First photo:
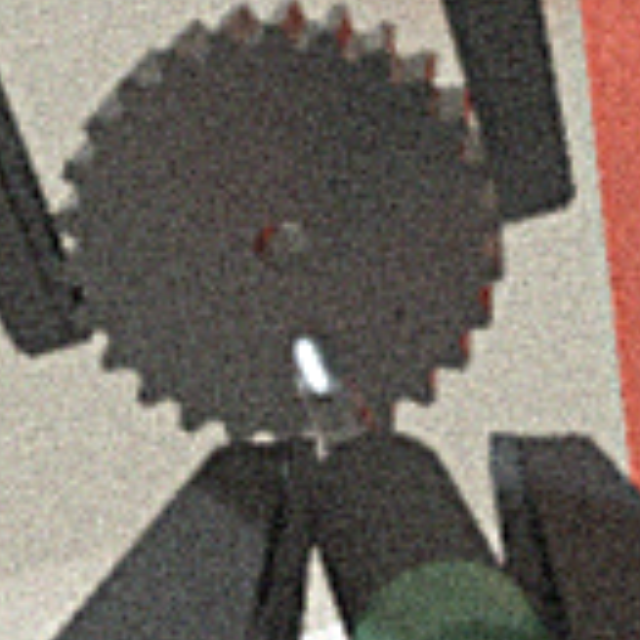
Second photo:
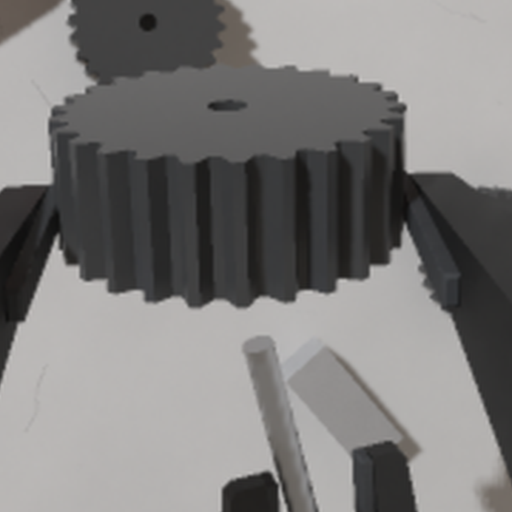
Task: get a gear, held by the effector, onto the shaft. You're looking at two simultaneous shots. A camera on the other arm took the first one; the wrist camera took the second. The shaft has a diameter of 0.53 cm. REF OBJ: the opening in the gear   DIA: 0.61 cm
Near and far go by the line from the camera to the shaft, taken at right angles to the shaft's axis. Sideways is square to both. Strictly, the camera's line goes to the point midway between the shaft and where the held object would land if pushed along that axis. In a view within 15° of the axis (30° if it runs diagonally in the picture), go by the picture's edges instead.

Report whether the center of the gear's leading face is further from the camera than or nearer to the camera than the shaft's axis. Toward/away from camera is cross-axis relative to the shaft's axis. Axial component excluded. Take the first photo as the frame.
Nearer

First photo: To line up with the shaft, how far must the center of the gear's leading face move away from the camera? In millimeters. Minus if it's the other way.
6.0
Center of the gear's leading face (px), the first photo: (281, 248)
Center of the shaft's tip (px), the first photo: (313, 357)
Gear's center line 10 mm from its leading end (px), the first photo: (289, 225)
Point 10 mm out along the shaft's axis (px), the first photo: (302, 331)
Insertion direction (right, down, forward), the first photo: [0.24, 0.28, -0.93]
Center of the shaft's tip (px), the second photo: (257, 343)
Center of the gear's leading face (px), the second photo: (231, 230)
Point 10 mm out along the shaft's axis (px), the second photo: (243, 291)
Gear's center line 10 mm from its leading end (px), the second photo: (229, 169)
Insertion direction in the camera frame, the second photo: [0.23, 0.92, 0.32]
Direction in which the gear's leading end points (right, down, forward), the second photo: [0.02, 0.95, 0.31]
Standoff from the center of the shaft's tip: 23.4 mm
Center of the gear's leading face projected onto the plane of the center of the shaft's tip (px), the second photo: (266, 361)
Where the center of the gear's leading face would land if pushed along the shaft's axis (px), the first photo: (306, 300)
